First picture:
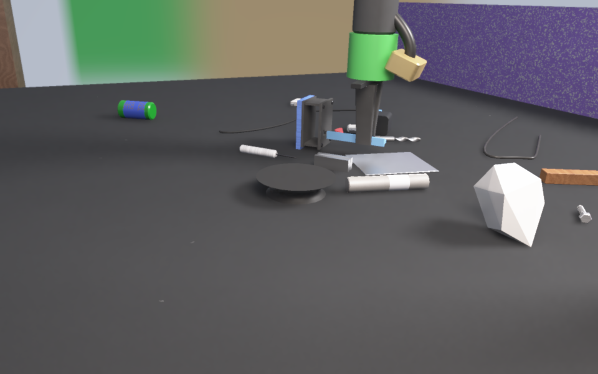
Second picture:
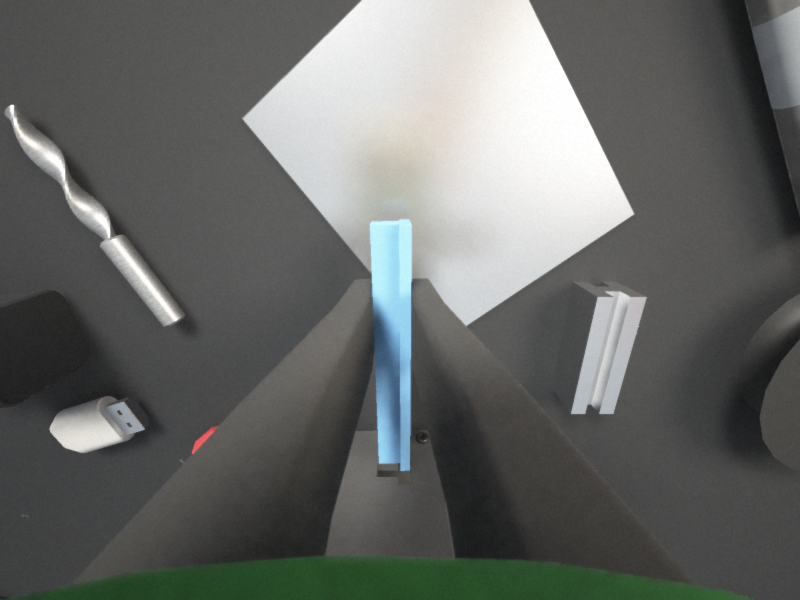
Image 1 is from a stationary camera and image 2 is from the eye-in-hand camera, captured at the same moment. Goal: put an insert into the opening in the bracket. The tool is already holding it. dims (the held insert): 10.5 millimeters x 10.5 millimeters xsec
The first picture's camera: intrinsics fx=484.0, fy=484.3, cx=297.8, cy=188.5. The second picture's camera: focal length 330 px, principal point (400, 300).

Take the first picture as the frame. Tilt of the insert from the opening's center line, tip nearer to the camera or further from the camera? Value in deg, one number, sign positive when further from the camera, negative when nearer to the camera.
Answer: 0
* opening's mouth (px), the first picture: (324, 133)
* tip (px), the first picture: (327, 134)
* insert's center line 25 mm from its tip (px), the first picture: (345, 136)
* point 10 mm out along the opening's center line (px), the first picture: (331, 134)
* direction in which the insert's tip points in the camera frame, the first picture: [-0.91, -0.17, 0.37]
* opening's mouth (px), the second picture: (393, 469)
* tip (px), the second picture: (394, 458)
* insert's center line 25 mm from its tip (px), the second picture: (393, 399)
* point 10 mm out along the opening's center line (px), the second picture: (393, 447)
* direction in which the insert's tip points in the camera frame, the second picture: [0.01, 0.93, 0.36]
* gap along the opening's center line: 5 mm
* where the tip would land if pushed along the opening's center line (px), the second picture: (394, 469)
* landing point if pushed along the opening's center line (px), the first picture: (324, 133)
